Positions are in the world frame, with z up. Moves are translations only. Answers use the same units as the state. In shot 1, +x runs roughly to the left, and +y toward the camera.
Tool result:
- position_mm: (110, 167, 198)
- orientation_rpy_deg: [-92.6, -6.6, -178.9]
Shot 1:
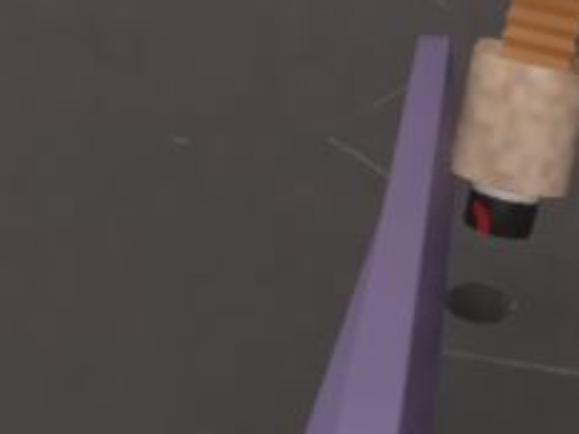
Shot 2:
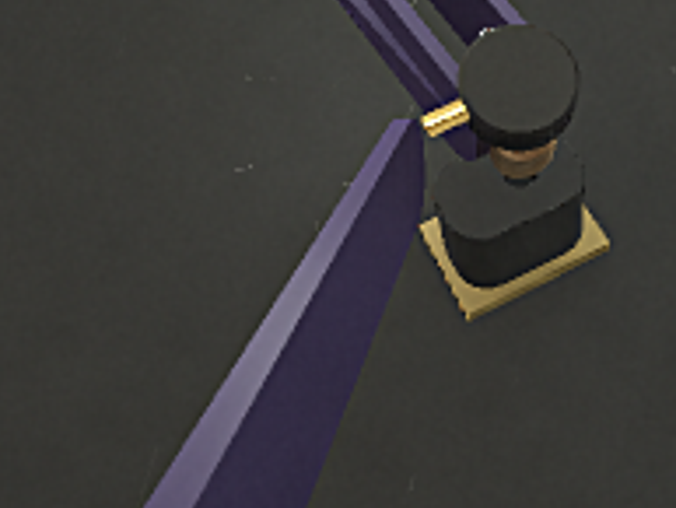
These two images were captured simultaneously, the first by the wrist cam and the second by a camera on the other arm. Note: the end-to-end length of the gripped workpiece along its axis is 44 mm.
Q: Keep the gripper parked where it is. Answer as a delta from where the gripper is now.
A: (0, 0, 0)
